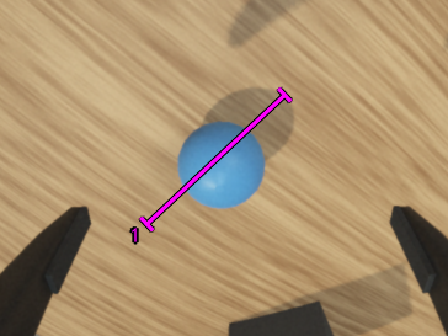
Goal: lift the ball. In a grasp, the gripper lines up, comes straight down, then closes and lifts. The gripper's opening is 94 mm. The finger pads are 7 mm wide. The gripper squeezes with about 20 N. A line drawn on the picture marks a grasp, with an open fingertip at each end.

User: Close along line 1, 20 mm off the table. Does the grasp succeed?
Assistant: Yes
